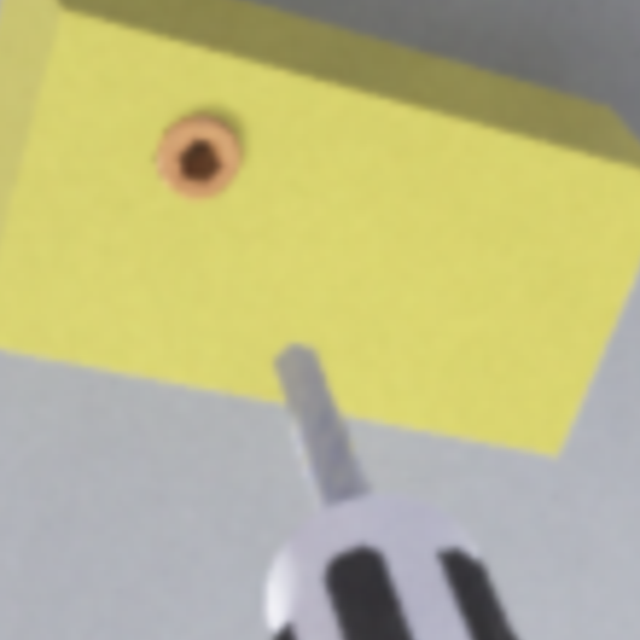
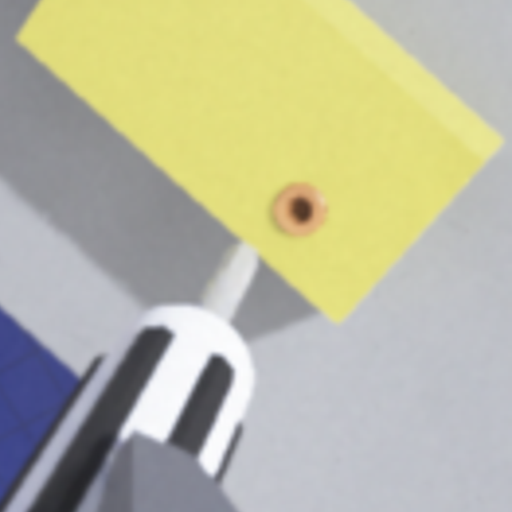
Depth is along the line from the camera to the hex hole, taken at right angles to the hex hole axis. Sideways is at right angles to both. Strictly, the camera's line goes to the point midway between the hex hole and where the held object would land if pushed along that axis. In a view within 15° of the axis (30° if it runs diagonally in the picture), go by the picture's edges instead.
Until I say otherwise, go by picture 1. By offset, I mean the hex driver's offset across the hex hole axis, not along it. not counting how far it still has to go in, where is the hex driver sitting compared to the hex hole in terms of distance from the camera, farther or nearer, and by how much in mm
farther, 1 mm
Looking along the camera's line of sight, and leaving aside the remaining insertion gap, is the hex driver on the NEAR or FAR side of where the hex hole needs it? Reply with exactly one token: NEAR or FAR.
FAR
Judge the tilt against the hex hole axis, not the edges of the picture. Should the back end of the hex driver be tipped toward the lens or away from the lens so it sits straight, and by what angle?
Away from the lens, 7.2°
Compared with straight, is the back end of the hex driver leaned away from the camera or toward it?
Toward the camera
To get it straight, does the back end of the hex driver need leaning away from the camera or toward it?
Away from the camera
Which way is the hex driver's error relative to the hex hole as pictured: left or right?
Left
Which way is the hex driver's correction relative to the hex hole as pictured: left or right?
Right
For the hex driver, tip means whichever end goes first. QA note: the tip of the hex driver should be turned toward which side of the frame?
Left
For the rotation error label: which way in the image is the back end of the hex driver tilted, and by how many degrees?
Left, 5.6°
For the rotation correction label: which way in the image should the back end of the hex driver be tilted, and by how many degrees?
Right, 5.6°
